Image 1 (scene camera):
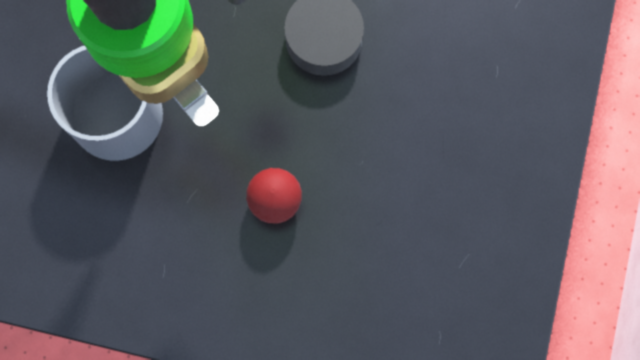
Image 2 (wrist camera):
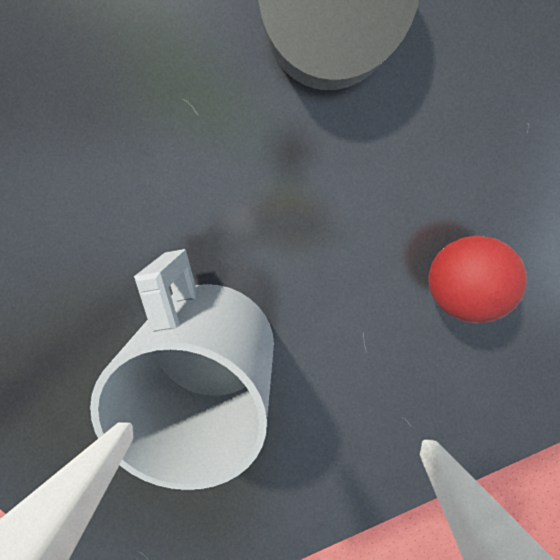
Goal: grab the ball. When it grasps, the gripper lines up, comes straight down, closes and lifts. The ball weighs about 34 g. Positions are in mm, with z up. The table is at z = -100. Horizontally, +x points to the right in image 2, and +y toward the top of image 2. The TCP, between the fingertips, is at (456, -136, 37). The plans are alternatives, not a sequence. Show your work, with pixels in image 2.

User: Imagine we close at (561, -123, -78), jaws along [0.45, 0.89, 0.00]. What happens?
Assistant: Open fingertips: (432, 334) and (521, 209)
Their height above the table: 22 mm
Way in: clear.
The fingers overlap it by 26 mm from their tips.
Width at the pads: 47 mm
Once gripped, the pads press on it head-on.
Weight: about 34 g
Center of mass: (475, 279), 0 mm horizontally from the middle of where it's gripped
The pads can hold that.
Answer: It's held firmly, and lifts cleanly.

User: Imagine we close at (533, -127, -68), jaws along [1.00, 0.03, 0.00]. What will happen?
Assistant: Open fingertips: (351, 288) and (506, 285)
Their height above the table: 32 mm
Way in: a finger hits the ball at (519, 291).
Answer: A finger hits the ball on the way in.

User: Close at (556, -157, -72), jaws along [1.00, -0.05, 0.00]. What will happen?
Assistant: Open fingertips: (388, 331) and (531, 339)
Their height above the table: 28 mm
Way in: clear.
Between the pads: nothing. They close 5 mm to the side of it.
Answer: The fingers miss it, and close on air.

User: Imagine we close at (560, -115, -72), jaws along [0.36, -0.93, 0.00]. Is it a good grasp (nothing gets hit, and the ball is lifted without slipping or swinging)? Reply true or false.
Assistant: Open fingertips: (462, 191) and (494, 329)
Their height above the table: 28 mm
Way in: clear.
The fingers overlap it by 19 mm from their tips.
Width at the pads: 46 mm
Once gripped, the pads press on it about 10° from head-on.
Weight: about 34 g
Center of mass: (475, 279), 2 mm horizontally from the middle of where it's gripped
The pads can hold that.
Answer: true

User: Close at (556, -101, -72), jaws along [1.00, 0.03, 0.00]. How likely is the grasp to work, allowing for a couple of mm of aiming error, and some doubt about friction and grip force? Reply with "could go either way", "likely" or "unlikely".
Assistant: Open fingertips: (398, 240) and (557, 236)
Their height above the table: 28 mm
Way in: clear.
The fingers overlap it by 7 mm from their tips.
They only catch its edge, so the first finger pushes it aside.
Answer: unlikely
